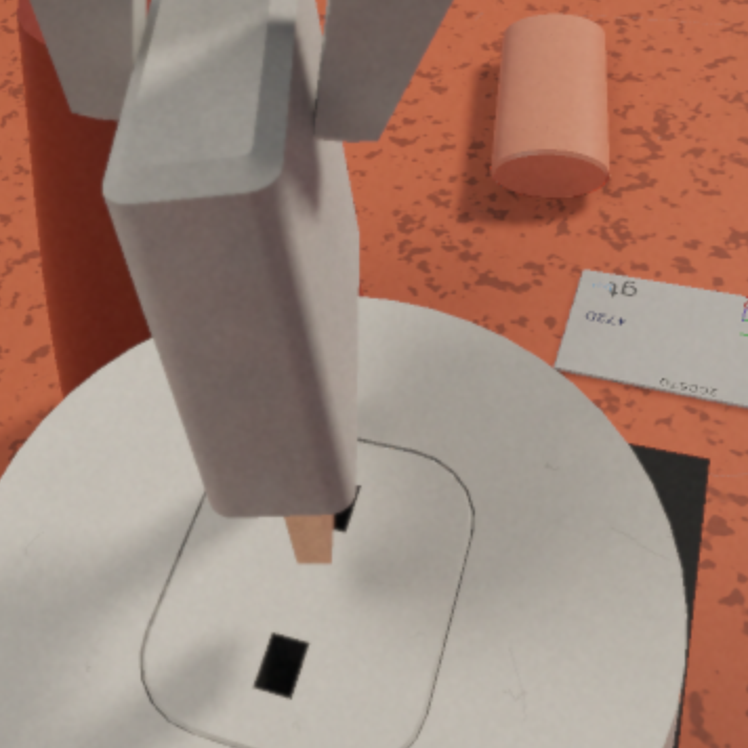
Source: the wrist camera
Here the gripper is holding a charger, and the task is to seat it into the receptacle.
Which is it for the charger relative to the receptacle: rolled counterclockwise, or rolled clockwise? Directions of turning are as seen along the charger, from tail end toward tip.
Counterclockwise
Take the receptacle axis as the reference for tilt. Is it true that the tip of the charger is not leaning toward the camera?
No
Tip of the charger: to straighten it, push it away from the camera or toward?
Away
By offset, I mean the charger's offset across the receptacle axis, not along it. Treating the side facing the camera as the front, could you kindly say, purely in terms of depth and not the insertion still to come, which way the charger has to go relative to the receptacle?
Toward the front
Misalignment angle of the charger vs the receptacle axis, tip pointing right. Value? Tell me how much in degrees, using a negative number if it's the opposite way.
2
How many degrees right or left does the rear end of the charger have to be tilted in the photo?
2° right.
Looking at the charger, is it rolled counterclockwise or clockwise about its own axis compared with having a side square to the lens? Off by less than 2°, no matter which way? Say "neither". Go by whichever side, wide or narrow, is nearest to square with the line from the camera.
Clockwise
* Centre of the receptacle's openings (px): (309, 581)
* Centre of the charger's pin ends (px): (319, 466)
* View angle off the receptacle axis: 30°
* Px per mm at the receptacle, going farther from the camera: 7.5
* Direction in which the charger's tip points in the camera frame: [0.23, 0.78, 0.59]
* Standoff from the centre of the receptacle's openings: 8.2 mm
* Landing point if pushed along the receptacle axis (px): (326, 503)
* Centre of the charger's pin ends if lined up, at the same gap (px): (301, 544)
